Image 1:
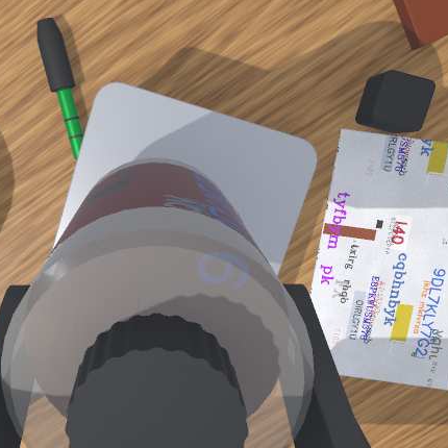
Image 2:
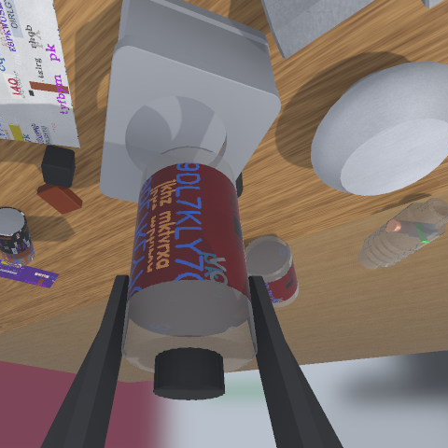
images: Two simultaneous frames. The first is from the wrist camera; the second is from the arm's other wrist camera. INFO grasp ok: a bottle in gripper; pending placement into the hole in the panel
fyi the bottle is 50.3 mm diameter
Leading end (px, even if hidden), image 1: (155, 236)
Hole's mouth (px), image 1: (173, 256)
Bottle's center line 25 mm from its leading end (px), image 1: (155, 259)
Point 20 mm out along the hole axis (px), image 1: (175, 267)
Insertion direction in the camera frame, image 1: [0.03, -0.16, 0.99]
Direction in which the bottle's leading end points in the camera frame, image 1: [0.03, -0.27, 0.96]
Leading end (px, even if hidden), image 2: (187, 186)
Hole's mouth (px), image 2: (175, 146)
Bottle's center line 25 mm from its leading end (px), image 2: (187, 220)
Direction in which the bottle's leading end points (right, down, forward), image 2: [0.01, -0.85, 0.53]
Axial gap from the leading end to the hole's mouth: 19.3 mm
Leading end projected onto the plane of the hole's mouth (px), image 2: (187, 160)
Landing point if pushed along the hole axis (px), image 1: (155, 228)
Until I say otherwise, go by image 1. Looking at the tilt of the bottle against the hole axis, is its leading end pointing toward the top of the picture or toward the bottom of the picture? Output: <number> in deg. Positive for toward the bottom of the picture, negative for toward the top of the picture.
-6
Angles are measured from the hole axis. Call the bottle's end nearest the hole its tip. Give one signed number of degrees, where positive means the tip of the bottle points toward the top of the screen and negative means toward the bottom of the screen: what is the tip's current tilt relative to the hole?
6
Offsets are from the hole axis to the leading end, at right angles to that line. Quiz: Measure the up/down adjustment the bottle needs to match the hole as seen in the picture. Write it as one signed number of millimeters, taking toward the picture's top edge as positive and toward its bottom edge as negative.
-9.8 mm
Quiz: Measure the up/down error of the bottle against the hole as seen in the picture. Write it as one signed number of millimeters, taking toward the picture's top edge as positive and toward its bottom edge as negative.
+9.8 mm
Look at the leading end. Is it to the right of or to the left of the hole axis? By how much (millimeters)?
6.6 mm left
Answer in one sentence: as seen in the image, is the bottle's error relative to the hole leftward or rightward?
Its error is leftward.
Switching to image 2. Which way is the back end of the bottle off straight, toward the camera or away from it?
Toward the camera, by 6°.
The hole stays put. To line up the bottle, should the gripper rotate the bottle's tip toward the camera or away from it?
Rotate the tip 6° toward the camera.
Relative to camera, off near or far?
Far
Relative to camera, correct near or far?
Near
